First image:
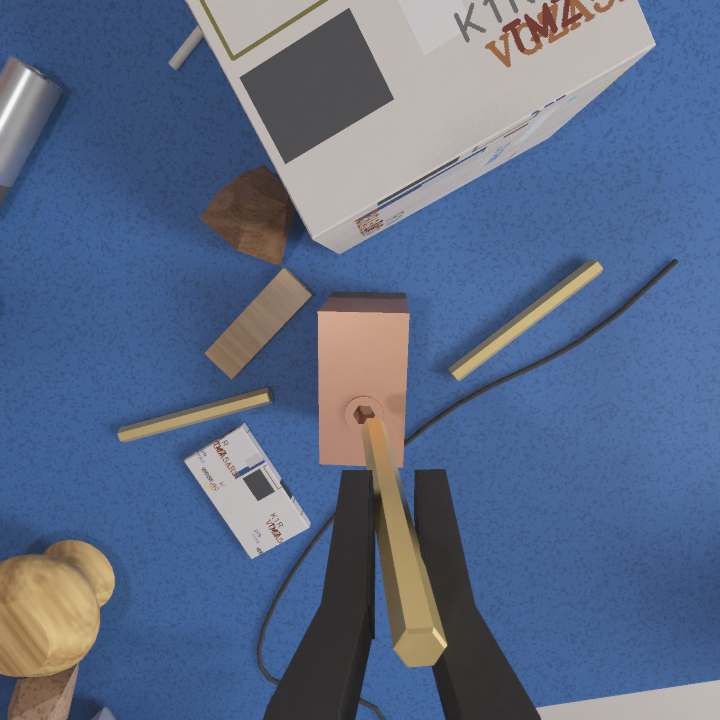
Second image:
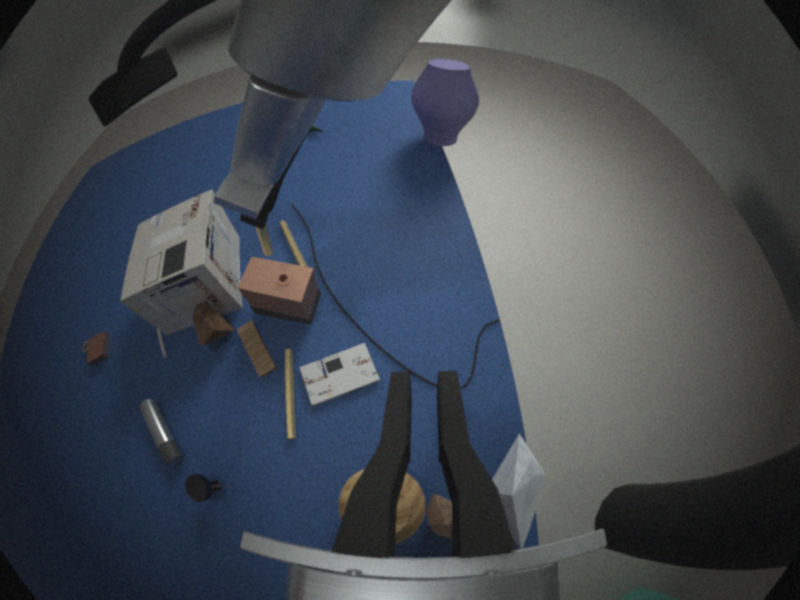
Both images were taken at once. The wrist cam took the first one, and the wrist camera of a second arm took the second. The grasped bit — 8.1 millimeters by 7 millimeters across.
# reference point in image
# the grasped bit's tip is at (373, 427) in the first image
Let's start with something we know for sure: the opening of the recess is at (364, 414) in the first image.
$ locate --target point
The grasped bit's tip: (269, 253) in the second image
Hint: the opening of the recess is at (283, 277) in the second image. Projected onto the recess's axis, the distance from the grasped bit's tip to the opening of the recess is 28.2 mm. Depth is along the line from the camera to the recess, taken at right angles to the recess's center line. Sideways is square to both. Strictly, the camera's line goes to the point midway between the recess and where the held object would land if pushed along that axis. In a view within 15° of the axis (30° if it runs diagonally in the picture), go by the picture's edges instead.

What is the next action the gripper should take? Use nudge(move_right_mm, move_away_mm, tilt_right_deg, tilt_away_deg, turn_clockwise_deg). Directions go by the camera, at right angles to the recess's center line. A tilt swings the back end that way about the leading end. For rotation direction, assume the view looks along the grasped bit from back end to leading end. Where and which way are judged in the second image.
nudge(2.9, -8.2, -4, -5, 3)
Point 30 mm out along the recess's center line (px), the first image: (359, 451)
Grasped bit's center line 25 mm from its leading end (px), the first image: (381, 465)
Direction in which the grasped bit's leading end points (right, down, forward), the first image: [-0.05, -0.25, 0.97]
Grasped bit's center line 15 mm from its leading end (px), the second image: (265, 239)
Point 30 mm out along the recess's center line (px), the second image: (274, 257)
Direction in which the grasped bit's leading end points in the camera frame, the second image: [-0.12, 0.55, 0.82]
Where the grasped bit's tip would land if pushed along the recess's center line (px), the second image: (277, 272)
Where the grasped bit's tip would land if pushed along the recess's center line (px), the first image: (375, 396)

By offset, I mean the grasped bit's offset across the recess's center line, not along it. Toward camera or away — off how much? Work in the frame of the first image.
7.8 mm toward the camera.
